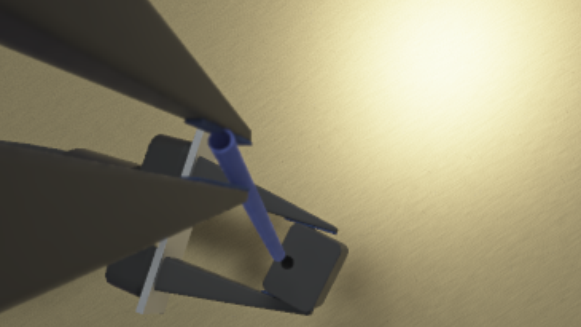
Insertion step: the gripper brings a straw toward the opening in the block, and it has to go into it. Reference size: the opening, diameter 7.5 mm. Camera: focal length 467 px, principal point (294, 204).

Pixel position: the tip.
(278, 254)

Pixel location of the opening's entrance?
(287, 262)

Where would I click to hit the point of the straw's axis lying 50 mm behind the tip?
(263, 224)

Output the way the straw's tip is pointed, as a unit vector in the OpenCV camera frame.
[0.09, 0.34, 0.94]

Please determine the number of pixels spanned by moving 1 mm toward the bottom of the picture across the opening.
1.9

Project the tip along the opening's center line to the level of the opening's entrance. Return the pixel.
(288, 255)

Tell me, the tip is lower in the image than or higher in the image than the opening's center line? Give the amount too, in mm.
higher, 4.0 mm

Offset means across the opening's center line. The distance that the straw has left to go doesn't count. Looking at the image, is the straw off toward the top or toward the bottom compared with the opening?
It's off toward the top of the image.

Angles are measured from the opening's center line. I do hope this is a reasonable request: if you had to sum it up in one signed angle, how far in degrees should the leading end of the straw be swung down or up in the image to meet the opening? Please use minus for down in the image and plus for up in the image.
+13°
